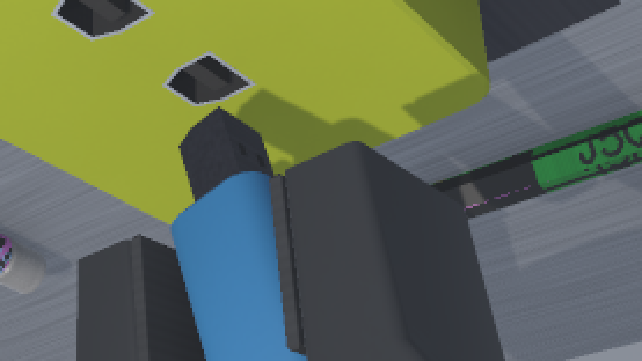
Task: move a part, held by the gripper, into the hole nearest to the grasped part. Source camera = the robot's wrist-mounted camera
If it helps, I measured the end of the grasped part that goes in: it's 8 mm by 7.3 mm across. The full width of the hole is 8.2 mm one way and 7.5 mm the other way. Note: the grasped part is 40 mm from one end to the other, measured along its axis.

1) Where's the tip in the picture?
(216, 136)
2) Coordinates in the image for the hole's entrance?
(205, 82)
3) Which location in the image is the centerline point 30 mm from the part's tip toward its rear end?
(283, 348)
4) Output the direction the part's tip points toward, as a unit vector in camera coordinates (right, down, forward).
[-0.20, -0.86, 0.48]
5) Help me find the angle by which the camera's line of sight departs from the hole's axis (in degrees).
56 degrees
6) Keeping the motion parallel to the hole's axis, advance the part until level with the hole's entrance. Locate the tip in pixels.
(213, 78)
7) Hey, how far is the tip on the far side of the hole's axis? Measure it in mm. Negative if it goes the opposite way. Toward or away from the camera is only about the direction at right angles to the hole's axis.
-1
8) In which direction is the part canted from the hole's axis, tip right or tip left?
left
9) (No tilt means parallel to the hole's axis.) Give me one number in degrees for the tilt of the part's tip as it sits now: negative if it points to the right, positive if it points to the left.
+11°
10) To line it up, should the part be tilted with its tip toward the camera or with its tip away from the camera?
Tilt it 9° with its tip toward the camera.
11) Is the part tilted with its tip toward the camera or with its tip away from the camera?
It's tilted 9° with its tip away from the camera.
